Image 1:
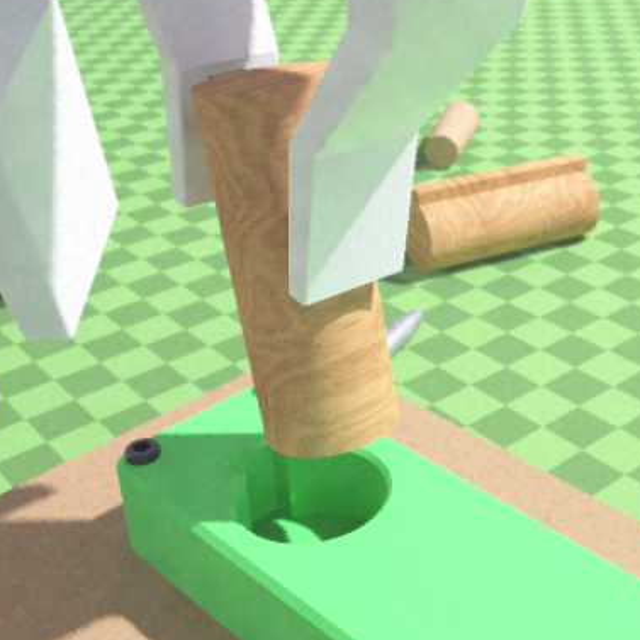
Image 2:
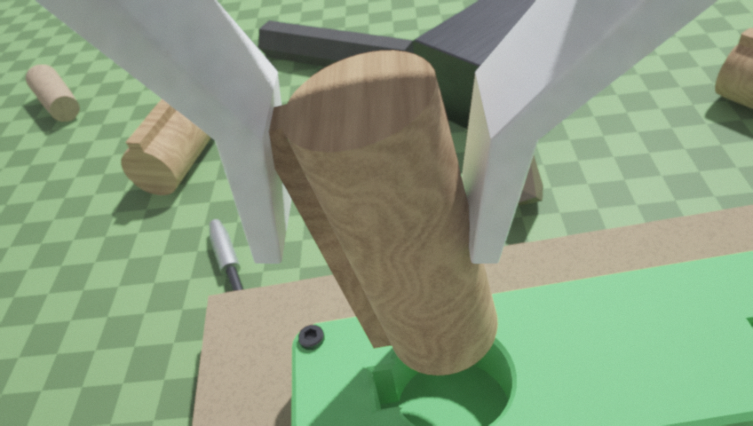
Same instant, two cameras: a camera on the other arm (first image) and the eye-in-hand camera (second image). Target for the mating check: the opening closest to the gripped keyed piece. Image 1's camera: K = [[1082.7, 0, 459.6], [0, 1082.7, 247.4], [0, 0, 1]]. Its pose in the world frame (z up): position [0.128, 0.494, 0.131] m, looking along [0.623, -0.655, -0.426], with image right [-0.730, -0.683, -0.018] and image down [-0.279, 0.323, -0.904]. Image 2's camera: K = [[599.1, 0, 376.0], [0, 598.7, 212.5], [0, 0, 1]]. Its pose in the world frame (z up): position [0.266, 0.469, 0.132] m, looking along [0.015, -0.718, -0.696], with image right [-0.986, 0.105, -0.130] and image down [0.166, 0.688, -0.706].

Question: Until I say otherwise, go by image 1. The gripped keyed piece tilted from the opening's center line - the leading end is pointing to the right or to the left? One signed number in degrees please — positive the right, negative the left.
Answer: 5
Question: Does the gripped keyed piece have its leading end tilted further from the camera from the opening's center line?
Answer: no
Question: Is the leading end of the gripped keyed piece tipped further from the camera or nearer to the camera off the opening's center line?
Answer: nearer
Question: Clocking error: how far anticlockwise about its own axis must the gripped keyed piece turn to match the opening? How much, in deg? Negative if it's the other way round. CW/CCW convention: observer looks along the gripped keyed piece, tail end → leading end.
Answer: 6
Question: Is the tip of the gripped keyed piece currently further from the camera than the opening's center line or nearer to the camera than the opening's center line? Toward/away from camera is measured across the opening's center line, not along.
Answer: further
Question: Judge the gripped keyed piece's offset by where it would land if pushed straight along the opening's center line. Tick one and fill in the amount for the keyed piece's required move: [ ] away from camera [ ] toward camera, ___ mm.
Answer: Toward camera, 3.7 mm
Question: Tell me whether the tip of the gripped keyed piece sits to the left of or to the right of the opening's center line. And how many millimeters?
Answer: 5.0 mm right
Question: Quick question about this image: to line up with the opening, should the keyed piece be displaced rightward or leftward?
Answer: It should be displaced leftward.
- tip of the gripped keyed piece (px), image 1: (332, 422)
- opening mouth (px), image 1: (310, 488)
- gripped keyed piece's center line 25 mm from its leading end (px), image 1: (307, 294)
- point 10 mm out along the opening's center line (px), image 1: (305, 442)
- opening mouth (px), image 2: (450, 375)
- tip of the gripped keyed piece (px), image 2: (442, 325)
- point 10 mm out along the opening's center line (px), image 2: (448, 352)
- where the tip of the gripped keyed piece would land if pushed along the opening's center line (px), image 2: (445, 352)
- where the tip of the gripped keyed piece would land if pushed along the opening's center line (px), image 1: (336, 473)
